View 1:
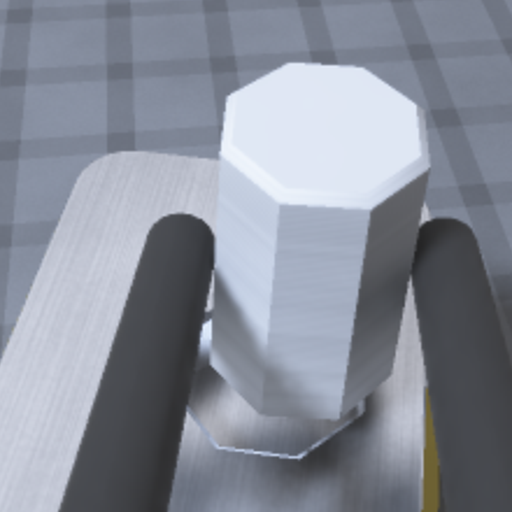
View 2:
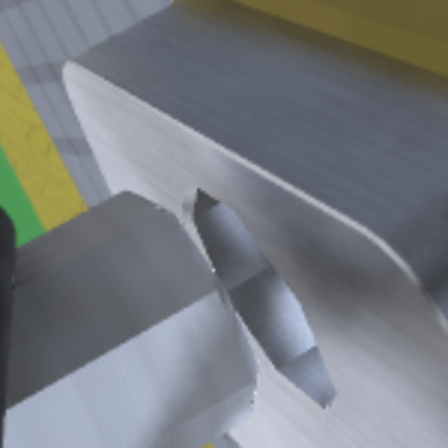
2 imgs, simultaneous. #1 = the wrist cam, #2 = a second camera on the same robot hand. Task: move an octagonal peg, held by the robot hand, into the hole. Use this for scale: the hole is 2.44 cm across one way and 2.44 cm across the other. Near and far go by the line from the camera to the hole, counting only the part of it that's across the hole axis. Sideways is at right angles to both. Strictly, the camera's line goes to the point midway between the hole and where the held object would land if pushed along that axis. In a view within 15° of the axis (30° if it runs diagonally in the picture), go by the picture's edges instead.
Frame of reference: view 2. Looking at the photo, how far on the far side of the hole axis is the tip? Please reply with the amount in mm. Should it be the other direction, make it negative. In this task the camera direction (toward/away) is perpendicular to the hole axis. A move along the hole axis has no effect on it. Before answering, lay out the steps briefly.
View 2: tip at [196, 296], hole at [253, 300]
View 1: tip at [301, 343], hole at [272, 366]
Let g be the gap along the axis, d the offset away from view 2's camera, and s the offset downward in view 2
s ≈ -3.3 mm
In view 2 it looks 4.7 mm out along the axis: 0.97 g + 0.25 d = 4.7
In view 1 it looks 3.0 mm out along the axis: 0.6 g + 0.73 d - 0.34 s = 3.0
Solving: g = 5.3 mm, d = -1.8 mm
Answer: -1.8
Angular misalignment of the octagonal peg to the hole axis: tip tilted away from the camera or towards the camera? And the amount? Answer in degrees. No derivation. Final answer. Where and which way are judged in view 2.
away, 1°
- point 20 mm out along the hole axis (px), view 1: [276, 267]
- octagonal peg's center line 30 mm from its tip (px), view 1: [319, 184]
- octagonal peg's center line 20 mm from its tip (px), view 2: [25, 393]
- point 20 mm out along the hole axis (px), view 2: [89, 401]
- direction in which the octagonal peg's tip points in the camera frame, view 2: [0.87, -0.42, 0.26]
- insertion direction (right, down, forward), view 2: [0.85, -0.45, 0.25]
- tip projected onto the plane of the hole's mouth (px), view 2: [239, 269]
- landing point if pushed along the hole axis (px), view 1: [299, 369]
